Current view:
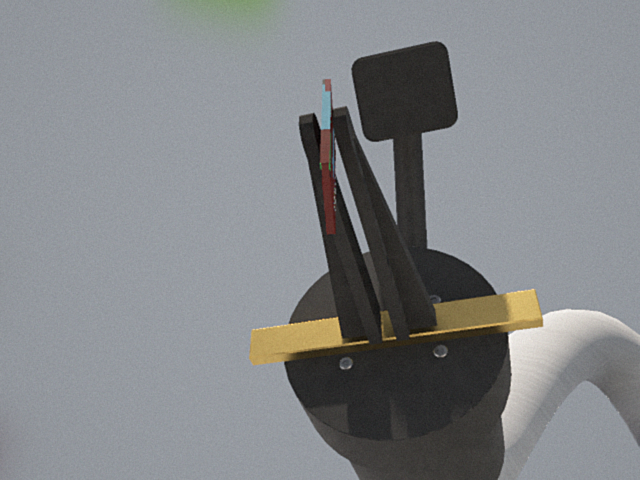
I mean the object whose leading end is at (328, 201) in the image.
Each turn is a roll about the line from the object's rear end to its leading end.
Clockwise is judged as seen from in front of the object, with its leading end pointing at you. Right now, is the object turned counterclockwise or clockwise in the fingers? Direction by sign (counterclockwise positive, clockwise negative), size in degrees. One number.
-10.3
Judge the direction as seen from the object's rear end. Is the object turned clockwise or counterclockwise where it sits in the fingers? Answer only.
counterclockwise
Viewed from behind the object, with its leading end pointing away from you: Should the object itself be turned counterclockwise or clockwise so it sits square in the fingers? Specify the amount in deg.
clockwise, 10.3°
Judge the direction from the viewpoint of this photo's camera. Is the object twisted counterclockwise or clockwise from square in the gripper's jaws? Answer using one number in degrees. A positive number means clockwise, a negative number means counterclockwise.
10.3
